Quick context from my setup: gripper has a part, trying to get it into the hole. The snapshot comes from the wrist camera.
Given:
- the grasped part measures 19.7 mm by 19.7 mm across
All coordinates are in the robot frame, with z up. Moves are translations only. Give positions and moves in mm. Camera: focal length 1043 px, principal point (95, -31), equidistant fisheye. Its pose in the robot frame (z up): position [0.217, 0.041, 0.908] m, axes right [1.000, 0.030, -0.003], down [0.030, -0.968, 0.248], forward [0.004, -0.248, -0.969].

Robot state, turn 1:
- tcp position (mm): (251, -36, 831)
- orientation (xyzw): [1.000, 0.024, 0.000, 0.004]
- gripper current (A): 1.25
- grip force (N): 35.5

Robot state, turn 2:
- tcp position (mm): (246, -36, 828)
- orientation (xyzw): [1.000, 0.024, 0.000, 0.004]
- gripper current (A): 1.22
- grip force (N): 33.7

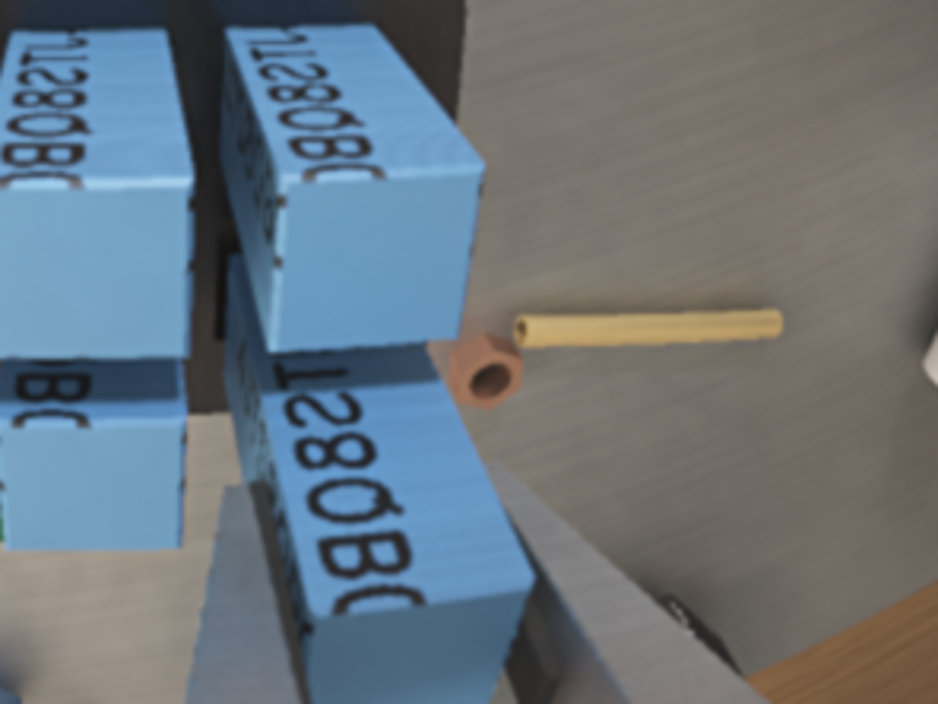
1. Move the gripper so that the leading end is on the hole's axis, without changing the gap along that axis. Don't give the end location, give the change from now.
(0, 0, 0)
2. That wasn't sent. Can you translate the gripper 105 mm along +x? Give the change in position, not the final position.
(105, 0, 0)
